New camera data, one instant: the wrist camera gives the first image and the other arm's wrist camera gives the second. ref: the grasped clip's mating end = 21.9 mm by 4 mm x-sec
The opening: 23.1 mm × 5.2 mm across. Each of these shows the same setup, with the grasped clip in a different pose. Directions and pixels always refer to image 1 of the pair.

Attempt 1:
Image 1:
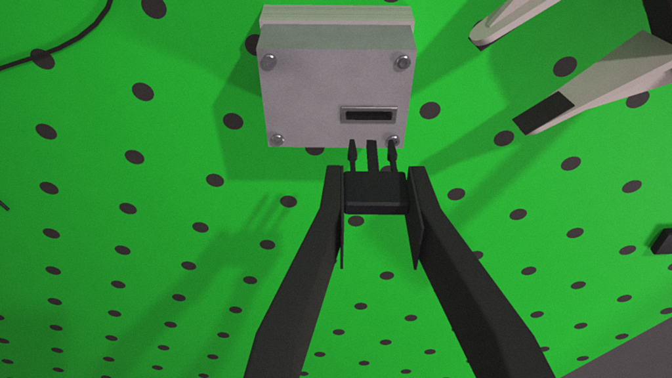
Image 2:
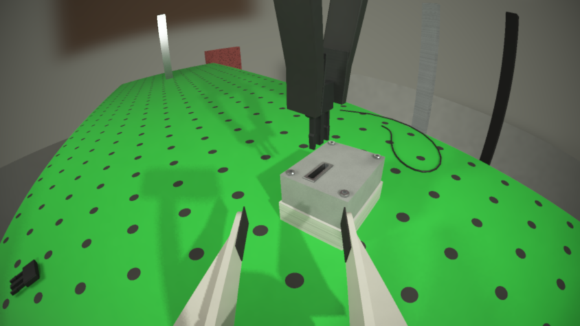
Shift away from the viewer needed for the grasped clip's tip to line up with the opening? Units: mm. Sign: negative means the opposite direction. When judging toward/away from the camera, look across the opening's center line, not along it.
0.0
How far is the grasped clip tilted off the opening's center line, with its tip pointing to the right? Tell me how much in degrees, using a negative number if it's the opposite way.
0
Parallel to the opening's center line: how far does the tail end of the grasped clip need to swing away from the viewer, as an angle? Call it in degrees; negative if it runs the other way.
0
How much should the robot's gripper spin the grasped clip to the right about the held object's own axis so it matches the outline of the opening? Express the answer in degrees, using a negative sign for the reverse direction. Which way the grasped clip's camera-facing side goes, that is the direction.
0
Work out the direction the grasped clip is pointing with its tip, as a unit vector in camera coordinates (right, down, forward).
[0.01, -0.70, 0.72]

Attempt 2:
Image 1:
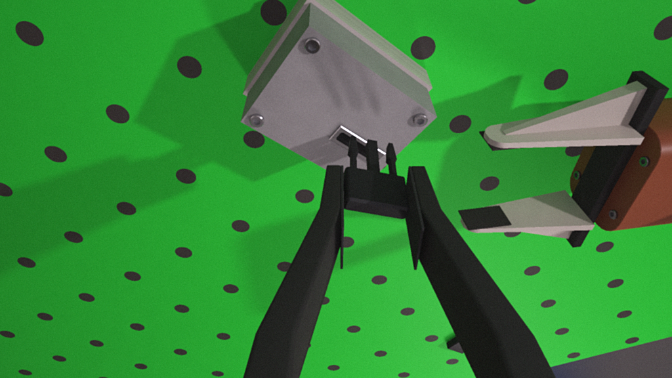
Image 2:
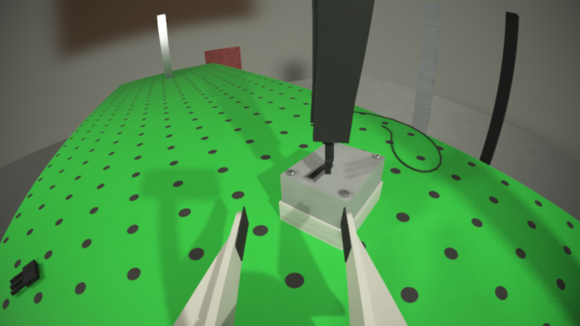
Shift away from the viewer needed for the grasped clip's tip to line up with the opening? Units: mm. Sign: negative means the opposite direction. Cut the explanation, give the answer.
+6.2
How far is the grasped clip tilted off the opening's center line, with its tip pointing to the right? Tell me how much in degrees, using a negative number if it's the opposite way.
+2
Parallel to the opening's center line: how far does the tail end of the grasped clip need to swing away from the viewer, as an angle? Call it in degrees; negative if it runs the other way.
-2
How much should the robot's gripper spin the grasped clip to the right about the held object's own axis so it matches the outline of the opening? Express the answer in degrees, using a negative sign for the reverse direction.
+24
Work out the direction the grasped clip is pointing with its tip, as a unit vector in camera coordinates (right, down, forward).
[0.01, -0.70, 0.72]
